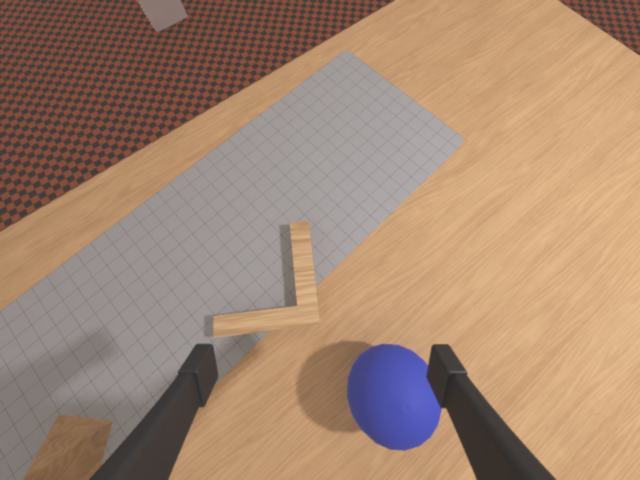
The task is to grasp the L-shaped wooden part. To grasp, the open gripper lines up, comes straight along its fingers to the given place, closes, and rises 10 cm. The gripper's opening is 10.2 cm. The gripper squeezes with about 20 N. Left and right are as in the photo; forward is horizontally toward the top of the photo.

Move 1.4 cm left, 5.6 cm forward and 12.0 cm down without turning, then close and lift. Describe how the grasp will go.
It's held firmly, and lifts cleanly.

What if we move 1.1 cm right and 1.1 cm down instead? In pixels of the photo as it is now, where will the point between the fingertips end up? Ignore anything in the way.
(342, 356)

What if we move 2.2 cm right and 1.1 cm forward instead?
(367, 336)
